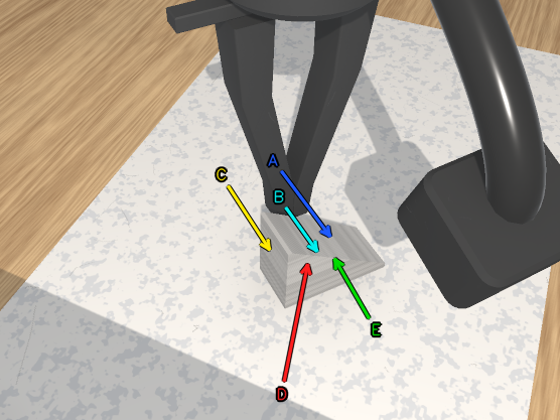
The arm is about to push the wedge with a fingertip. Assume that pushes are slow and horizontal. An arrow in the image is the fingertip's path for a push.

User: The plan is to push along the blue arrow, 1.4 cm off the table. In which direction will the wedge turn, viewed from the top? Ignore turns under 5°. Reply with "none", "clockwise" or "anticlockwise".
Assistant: clockwise
